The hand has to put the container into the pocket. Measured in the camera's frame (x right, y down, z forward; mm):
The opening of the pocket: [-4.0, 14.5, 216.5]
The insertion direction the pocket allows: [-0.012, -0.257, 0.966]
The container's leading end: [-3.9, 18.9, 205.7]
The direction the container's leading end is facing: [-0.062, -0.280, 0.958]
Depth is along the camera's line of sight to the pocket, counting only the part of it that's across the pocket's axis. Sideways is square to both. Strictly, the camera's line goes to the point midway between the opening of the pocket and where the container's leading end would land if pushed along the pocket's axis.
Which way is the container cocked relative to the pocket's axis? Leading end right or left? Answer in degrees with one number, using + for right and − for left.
-3
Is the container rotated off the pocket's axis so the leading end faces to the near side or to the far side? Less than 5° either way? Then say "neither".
neither
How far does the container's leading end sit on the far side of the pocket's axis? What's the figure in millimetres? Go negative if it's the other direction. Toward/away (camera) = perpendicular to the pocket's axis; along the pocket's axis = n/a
1.5
